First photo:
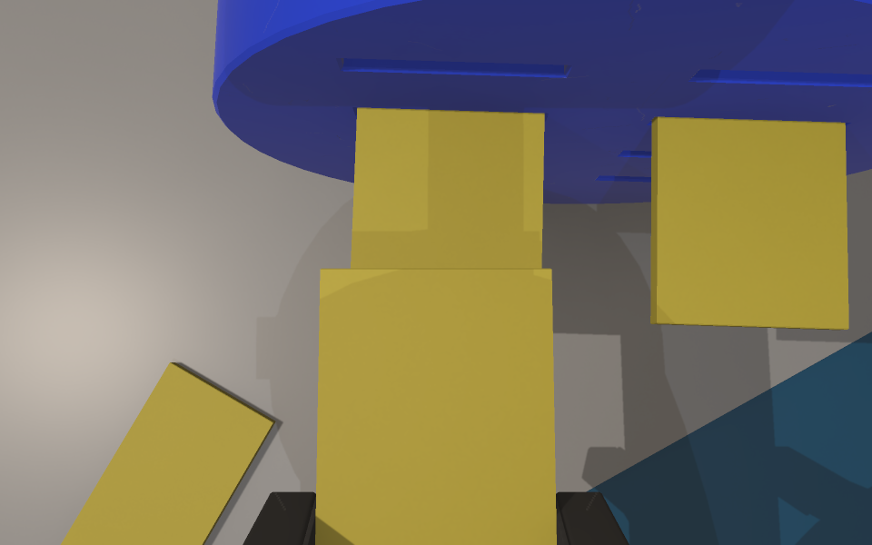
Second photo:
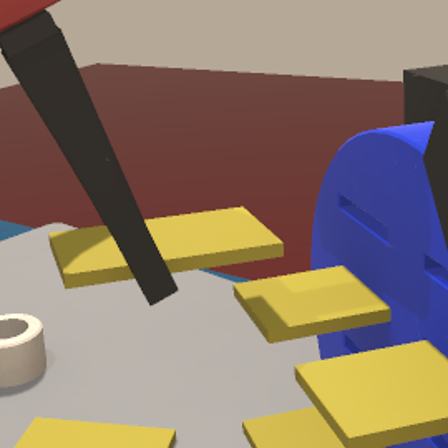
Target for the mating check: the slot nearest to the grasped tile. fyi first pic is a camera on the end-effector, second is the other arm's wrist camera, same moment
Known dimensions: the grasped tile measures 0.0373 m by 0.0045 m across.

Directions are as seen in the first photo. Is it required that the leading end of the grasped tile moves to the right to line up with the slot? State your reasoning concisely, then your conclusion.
Leading end at (435, 269), slot at (453, 68)
Gap along the axis ≈ 34.2 mm
Pushed straight in, it lands at (442, 67)
Its miss has a component of 11.6 px to the left
Scale that way ≈ 5.95 px/mm
Offset = 11.6 / 5.95 = 1.9 mm
Final answer: yes

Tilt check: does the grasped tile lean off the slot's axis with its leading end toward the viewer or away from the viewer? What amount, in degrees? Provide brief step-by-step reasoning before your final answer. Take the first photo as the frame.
Leading end at (435, 269)
30 mm back along its center line: (435, 456)
If it were straight, that would be at (430, 455)
The difference has a component of 0.7 px toward the viewer
At about 0.83 px/mm, that's 0.7 / 0.83 = 0.8 mm
Its tail end leans asin(0.8 / 30) = 2° that way, so its leading end points away from the viewer
Final answer: away, 2 degrees

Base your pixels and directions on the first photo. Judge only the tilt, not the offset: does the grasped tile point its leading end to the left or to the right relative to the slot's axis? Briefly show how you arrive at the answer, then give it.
Leading end at (435, 269)
30 mm back along its center line: (435, 456)
If it were straight, that would be at (430, 455)
The difference has a component of 5.9 px to the right
At about 6.25 px/mm, that's 5.9 / 6.25 = 0.9 mm
Its tail end leans asin(0.9 / 30) = 2° that way, so its leading end points to the left
Final answer: left

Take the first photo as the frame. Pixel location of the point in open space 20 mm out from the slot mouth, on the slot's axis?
(450, 185)

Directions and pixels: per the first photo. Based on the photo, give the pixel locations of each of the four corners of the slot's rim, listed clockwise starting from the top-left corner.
(339, 59), (568, 66), (563, 76), (343, 69)

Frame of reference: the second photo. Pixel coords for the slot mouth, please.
(361, 217)

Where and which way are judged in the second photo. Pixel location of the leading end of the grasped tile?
(262, 229)

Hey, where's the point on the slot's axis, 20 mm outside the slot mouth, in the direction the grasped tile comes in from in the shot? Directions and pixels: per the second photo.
(305, 226)

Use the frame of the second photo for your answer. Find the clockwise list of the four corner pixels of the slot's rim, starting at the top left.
(338, 193), (387, 228), (388, 243), (338, 207)

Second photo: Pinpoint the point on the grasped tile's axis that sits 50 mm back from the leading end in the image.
(113, 251)

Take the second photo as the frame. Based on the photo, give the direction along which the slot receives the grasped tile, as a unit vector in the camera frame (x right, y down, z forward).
[0.97, -0.12, 0.20]

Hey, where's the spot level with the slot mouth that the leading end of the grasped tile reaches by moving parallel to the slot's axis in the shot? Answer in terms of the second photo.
(359, 214)

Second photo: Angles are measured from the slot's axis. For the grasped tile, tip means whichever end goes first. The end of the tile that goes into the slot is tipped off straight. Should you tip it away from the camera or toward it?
toward
